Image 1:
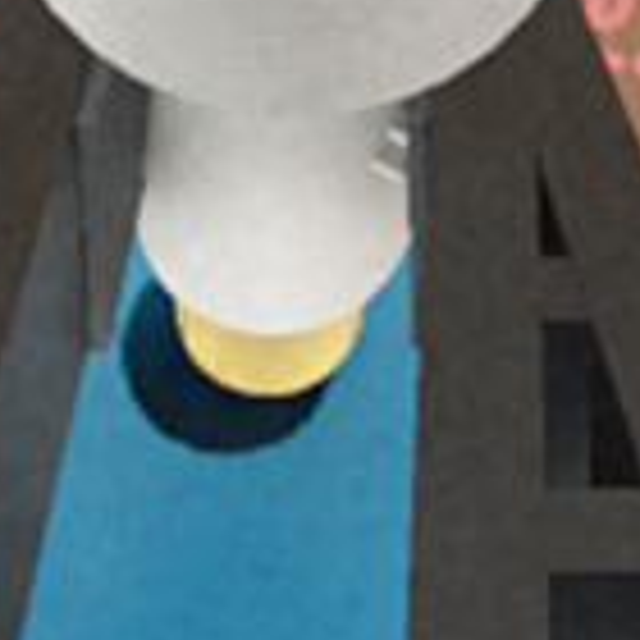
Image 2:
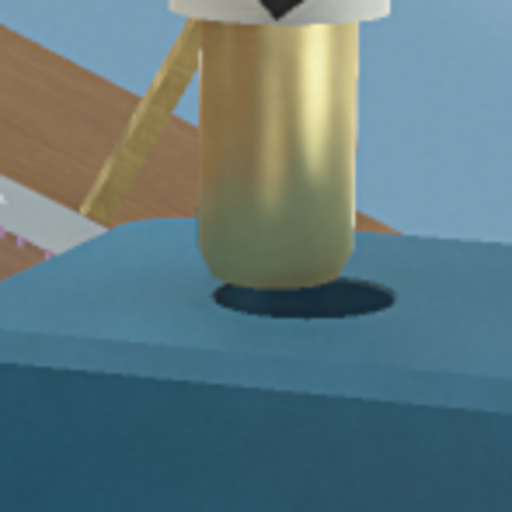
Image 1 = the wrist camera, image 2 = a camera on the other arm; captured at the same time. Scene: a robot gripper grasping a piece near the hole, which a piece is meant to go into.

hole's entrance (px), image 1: [229, 346]
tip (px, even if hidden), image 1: [269, 311]
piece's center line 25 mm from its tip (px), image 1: [282, 68]
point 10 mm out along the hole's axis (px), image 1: [238, 262]
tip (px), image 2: [275, 272]
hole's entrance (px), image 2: [305, 296]
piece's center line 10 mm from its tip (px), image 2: [278, 71]
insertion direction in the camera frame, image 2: [-0.03, 0.99, 0.15]
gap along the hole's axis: 0.9 mm
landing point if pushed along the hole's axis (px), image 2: [275, 289]
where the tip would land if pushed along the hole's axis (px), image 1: [268, 318]
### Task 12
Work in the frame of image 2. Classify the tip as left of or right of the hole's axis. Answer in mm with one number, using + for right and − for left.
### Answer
-1.5
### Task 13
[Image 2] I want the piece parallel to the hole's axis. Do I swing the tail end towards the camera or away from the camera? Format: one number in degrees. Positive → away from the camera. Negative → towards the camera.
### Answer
2
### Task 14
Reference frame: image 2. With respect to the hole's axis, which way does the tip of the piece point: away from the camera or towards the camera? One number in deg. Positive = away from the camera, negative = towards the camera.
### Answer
2
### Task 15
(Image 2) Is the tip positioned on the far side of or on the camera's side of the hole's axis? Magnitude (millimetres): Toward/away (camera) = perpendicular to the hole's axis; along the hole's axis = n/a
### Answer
far side, 1.3 mm
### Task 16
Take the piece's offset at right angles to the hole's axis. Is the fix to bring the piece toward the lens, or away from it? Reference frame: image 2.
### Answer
Toward the lens, 1.3 mm.
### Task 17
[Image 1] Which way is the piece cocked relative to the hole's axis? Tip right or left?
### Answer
right
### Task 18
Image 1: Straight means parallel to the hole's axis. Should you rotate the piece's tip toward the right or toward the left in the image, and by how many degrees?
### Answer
Toward the left, 2°
